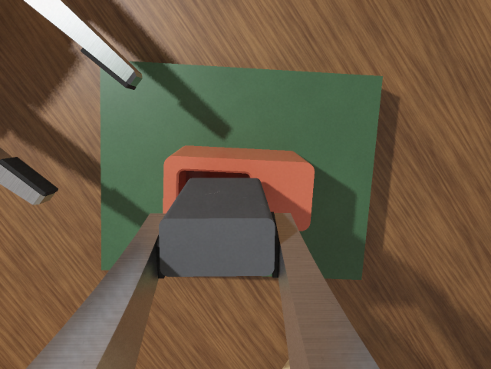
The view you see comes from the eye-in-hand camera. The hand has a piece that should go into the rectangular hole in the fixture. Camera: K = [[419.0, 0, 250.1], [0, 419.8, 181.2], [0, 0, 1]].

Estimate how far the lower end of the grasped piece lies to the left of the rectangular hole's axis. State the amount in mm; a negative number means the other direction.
-5.2
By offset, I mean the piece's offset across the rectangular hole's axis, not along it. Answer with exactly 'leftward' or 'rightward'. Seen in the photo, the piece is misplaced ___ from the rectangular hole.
rightward
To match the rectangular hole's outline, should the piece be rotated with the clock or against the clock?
with
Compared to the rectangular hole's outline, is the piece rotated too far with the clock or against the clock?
against
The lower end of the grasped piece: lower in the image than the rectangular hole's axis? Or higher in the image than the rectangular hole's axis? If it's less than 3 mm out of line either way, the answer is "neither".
neither
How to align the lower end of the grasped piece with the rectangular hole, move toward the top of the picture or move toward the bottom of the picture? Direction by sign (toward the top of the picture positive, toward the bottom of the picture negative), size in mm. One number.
1.6
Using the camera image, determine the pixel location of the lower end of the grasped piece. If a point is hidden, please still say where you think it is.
(224,196)
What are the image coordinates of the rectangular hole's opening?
(214,190)
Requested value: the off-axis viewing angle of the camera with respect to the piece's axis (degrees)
12°
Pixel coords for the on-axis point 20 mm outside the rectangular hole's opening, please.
(211,199)
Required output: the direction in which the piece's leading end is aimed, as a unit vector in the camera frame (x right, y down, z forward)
[-0.03, -0.17, 0.98]
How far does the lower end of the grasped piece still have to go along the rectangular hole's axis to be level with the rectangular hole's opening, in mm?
Unclear from nearly end-on: roughly 0 to 19 mm. A look from the side would settle it.
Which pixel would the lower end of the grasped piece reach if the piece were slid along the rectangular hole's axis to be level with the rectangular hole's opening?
(224,194)
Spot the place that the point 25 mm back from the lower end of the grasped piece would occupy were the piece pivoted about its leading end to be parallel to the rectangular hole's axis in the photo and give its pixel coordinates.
(222,209)
